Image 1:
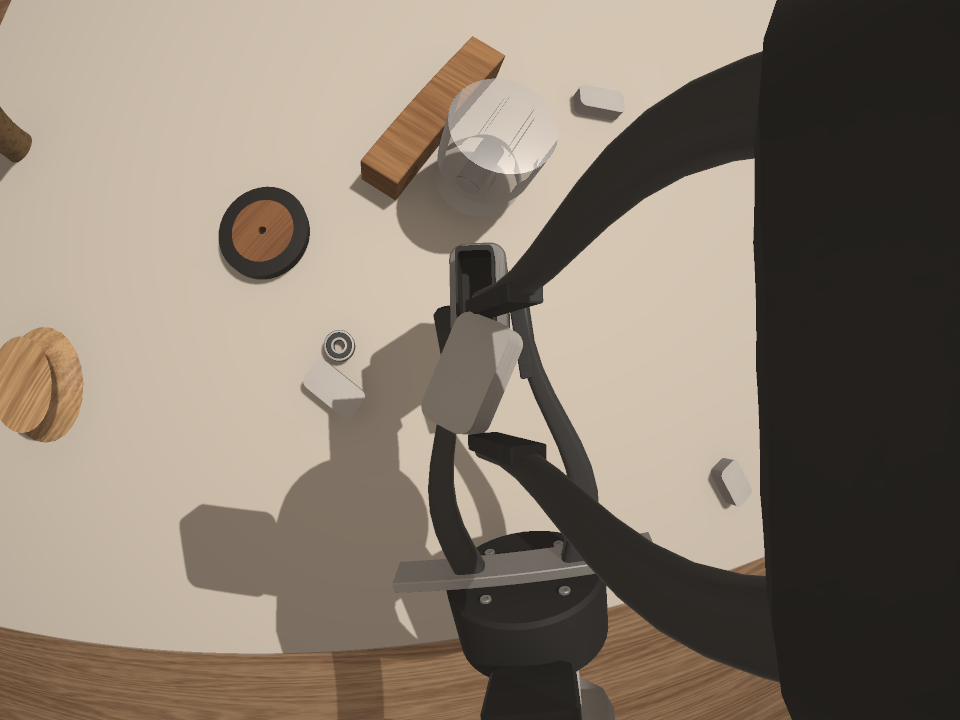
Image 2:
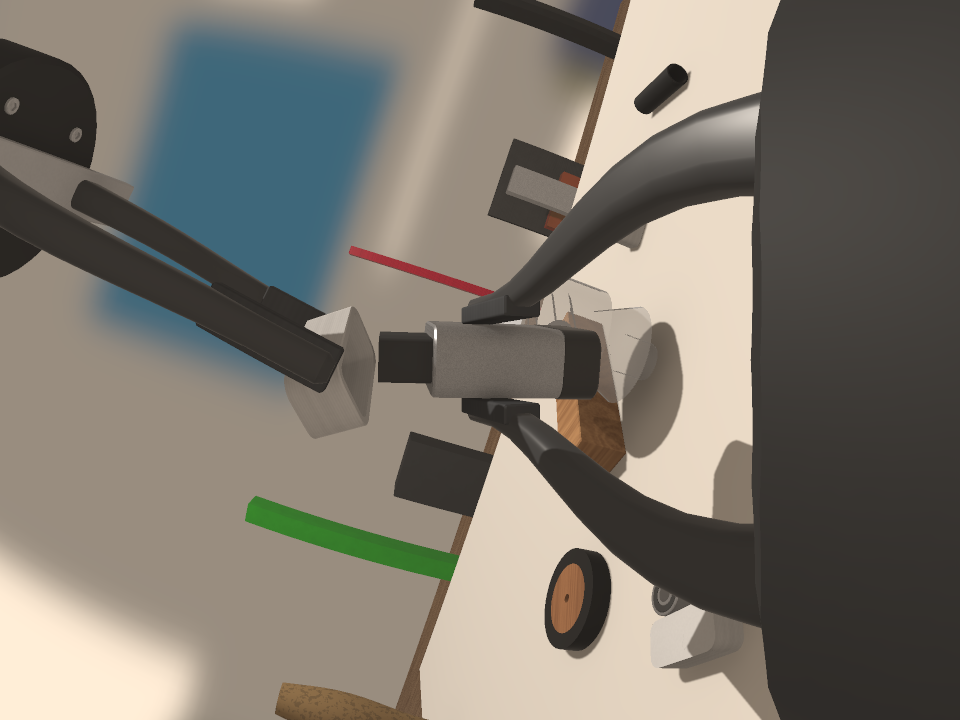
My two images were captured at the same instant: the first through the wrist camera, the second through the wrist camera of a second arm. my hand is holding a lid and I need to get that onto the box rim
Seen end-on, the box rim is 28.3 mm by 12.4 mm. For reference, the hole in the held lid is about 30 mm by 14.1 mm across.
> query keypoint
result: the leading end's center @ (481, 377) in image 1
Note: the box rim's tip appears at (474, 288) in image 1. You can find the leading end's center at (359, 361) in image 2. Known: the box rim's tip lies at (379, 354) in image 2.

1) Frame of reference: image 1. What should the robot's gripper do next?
Tilt the lid's back end 19° right and 10° down in the image, pivoting on its leading end. Roll it 24° counterclockwise, as seen from its back end. Shift the lid 2 mm left and 28 mm up in the image. Then guide it straight on.
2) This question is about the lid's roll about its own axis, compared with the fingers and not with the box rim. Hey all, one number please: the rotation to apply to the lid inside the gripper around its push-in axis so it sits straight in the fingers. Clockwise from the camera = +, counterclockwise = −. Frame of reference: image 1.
-23°
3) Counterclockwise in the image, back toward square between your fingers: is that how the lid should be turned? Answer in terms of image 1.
Yes
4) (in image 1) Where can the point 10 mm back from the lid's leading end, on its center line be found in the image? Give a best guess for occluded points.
(468, 373)
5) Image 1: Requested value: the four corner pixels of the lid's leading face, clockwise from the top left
(478, 317), (527, 336), (484, 439), (437, 415)
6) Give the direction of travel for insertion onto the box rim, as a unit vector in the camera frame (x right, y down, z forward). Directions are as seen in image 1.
[0.07, -0.03, 1.00]
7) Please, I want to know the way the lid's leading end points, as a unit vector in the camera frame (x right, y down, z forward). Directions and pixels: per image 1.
[0.39, 0.15, 0.91]
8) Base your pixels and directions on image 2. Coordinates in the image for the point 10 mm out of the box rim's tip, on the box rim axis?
(345, 354)
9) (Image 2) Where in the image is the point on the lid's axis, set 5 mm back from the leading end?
(340, 366)
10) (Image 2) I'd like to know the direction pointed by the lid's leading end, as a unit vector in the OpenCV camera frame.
[0.96, -0.27, -0.04]
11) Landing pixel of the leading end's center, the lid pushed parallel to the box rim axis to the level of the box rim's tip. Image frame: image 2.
(377, 361)
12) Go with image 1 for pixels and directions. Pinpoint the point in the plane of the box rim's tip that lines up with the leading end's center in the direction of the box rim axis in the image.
(482, 376)
